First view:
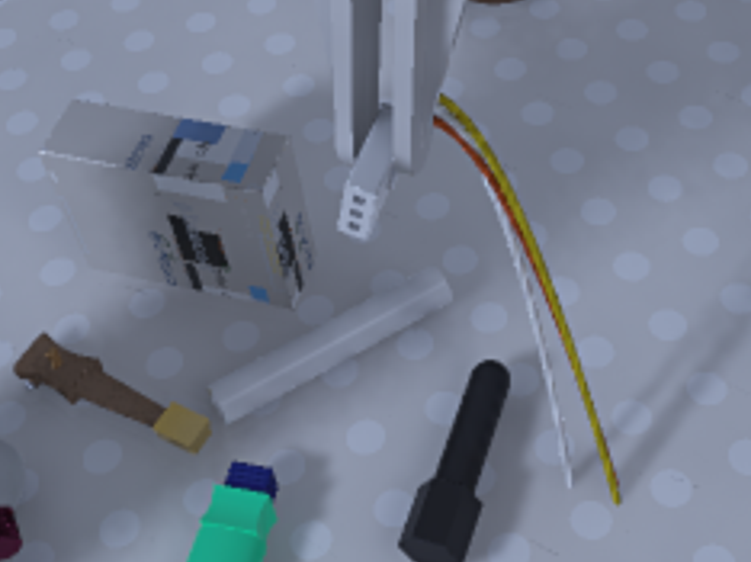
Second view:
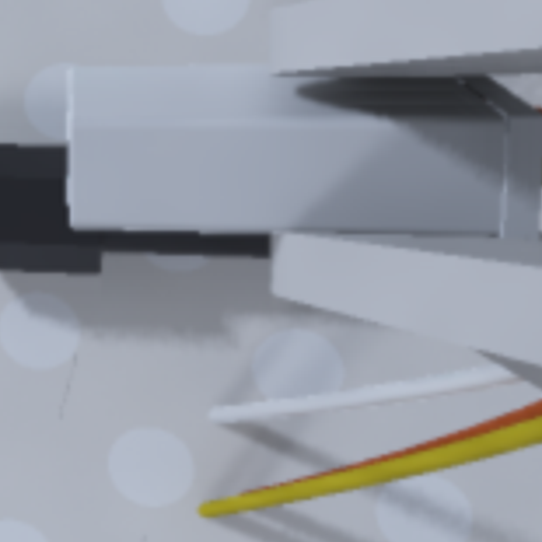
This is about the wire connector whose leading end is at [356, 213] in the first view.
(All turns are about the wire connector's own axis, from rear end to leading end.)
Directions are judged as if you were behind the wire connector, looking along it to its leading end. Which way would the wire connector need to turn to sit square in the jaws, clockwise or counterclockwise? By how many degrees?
13° clockwise
